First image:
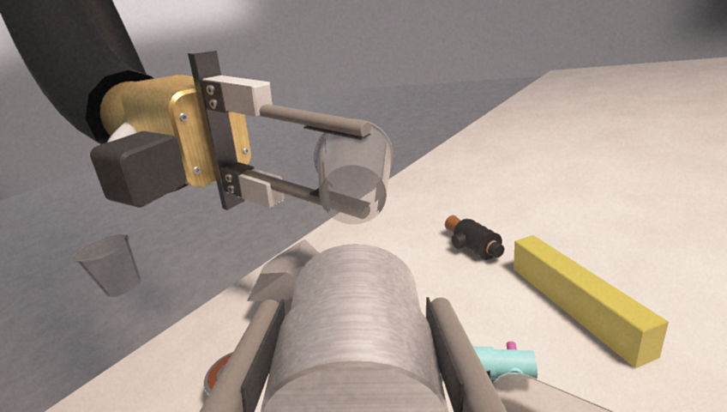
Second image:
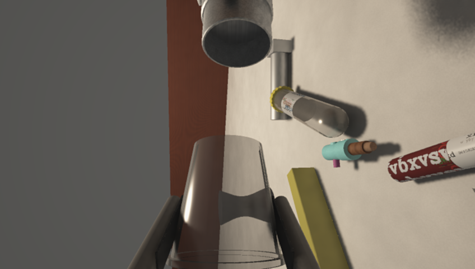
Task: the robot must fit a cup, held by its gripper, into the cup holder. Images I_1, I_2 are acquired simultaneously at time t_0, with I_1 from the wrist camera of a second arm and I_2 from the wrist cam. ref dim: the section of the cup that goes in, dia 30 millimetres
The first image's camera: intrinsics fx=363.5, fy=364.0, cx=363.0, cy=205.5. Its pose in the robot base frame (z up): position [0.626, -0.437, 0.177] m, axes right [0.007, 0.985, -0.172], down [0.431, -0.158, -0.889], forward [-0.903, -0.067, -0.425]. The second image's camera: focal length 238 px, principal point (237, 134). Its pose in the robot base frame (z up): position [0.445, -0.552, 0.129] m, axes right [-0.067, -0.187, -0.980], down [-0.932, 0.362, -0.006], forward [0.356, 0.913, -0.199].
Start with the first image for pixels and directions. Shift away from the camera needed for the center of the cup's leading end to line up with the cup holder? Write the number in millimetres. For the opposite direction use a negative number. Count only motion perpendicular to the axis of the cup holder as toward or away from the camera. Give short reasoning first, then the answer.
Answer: The first image: leading end at (353, 196), cup holder at (355, 292)
The second image: leading end at (228, 146), cup holder at (237, 46)
Let g be the gap along the axis, d the offset away from the first image's camera, and s the offset to the right in the first image
s ≈ -1.7 mm
In the first image it looks 41.9 mm out along the axis: 0.68 g - 0.73 d - 0.01 s = 41.9
In the second image it looks -3.8 mm across the axis (right is positive): 1.0 d + 0.01 s = -3.8
Solving: g = 57.5 mm, d = -3.8 mm
Answer: 3.8

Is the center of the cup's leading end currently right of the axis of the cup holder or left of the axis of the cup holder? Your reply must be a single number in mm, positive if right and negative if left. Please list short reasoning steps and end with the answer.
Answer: Leading end at (353, 196), cup holder at (355, 292)
Gap along the axis ≈ 57.6 mm
Pushed straight in, it lands at (350, 282)
Its miss has a component of 5.4 px left
Scale that way ≈ 3.2 px/mm
Offset = 5.4 / 3.2 = 1.7 mm
Answer: -1.7
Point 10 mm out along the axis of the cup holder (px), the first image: (356, 271)
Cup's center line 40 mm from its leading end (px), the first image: (354, 161)
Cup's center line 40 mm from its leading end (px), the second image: (226, 245)
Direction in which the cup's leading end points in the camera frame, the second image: [0.00, -0.93, 0.36]
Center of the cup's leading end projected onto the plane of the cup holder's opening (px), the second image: (229, 44)
